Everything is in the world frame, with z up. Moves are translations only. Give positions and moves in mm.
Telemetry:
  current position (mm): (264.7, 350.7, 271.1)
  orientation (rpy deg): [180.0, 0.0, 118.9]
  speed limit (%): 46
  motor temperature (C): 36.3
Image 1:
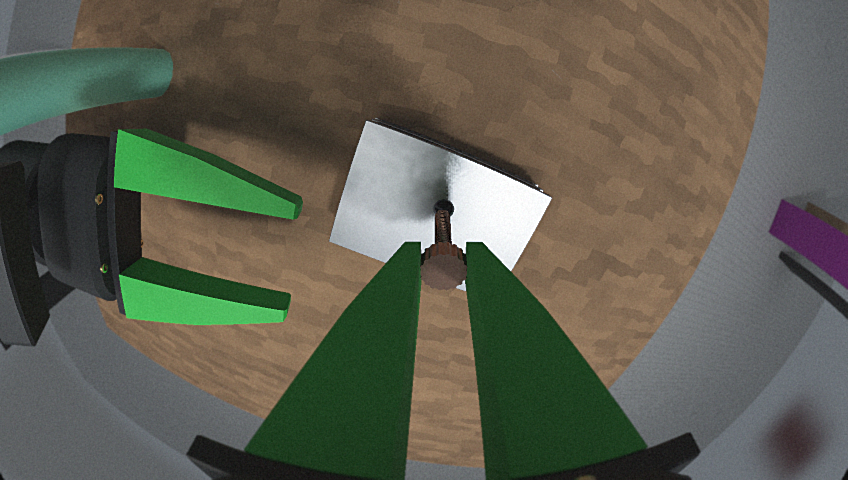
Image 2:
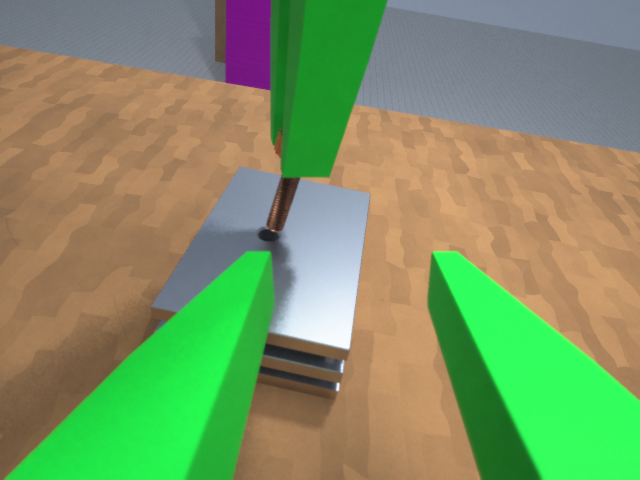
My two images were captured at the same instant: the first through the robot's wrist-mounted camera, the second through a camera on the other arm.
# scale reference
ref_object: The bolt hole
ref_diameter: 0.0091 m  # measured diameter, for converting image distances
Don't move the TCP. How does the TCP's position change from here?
(0.0, 0.0, 0.0)
